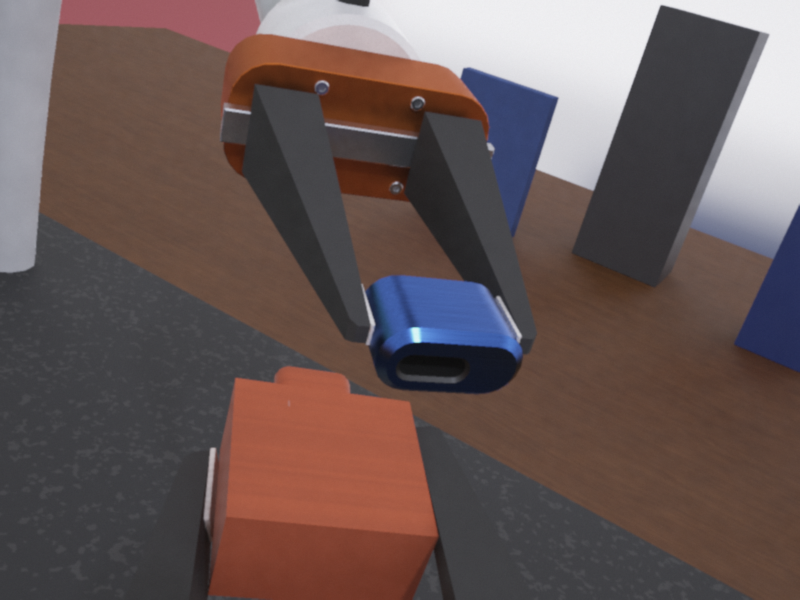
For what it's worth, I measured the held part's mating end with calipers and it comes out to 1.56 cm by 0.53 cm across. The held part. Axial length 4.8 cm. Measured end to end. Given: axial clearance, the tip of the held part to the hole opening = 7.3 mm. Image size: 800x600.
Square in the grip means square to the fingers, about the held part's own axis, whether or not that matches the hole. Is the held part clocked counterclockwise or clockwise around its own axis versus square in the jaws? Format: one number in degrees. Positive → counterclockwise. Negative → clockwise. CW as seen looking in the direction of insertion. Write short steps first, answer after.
Across its tip, its midline runs from (276, 374) to (346, 384)
Square in the fingers, that would run from (276, 383) to (347, 376)
So it's rolled about 17° clockwise
So: -17
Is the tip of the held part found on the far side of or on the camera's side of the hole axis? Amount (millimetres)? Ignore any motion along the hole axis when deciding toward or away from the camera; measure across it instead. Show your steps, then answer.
Tip at (311, 379), hole at (433, 369)
Gap along the axis ≈ 7.3 mm
Pushed straight in, it lands at (307, 358)
Its miss has a component of 45.7 px towards the camera
Scale that way ≈ 3.53 px/mm
Offset = 45.7 / 3.53 = 12.9 mm
So: camera's side, 12.9 mm
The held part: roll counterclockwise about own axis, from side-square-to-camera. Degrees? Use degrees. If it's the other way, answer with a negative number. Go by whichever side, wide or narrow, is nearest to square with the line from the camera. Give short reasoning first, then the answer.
Across its tip, its midline runs from (276, 374) to (346, 384)
Square to the camera, that would run from (276, 382) to (347, 377)
So it's rolled about 15° clockwise
So: -15
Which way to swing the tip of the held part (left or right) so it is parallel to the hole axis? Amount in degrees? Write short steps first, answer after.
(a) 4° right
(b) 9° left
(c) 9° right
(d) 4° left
Tip at (311, 379)
30 mm back along its center line: (318, 483)
If it were straight, that would be at (331, 485)
The difference has a component of 12.0 px left
At about 5.7 px/mm, that's 12.0 / 5.7 = 2.1 mm
Its rear end leans asin(2.1 / 30) = 4° that way, so its tip points right
So: d
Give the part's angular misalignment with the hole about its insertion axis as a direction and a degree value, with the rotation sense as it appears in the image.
clockwise 2 deg
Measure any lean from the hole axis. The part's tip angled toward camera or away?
away
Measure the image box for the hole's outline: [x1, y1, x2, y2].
[399, 358, 466, 379]
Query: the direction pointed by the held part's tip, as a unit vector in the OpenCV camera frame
[-0.13, -0.53, 0.84]
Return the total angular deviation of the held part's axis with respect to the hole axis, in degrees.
5°
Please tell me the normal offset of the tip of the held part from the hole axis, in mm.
28.8 mm
